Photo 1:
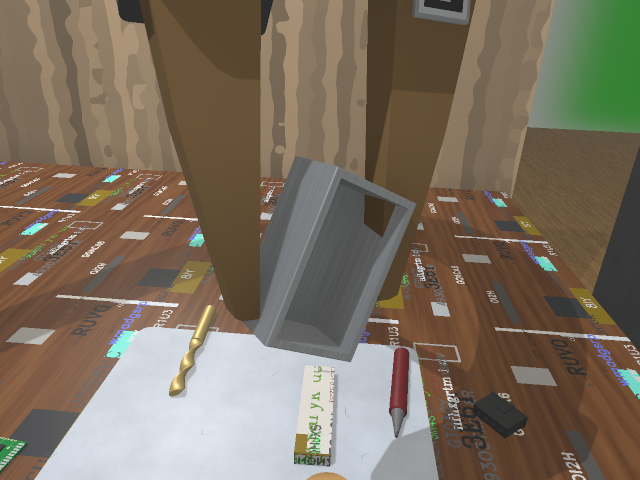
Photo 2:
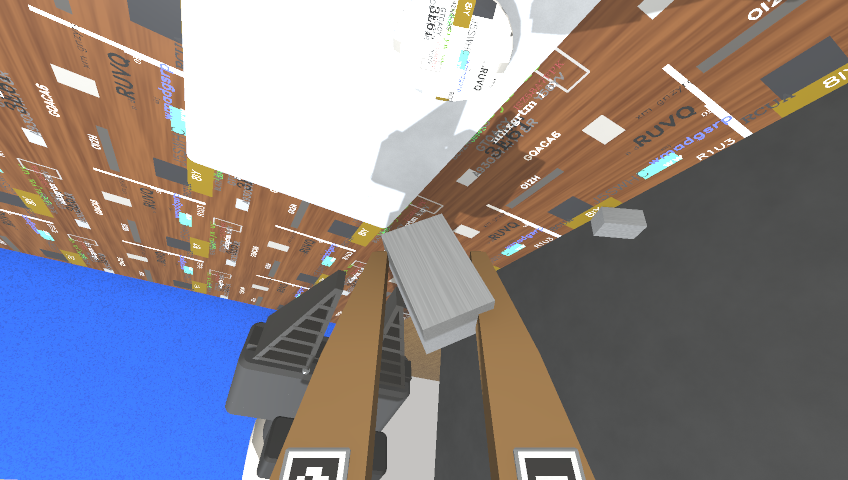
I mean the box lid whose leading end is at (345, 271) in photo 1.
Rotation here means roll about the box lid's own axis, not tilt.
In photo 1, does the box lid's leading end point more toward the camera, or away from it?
toward

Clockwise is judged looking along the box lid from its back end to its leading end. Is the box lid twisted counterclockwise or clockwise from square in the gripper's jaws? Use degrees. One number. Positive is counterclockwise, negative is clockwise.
22
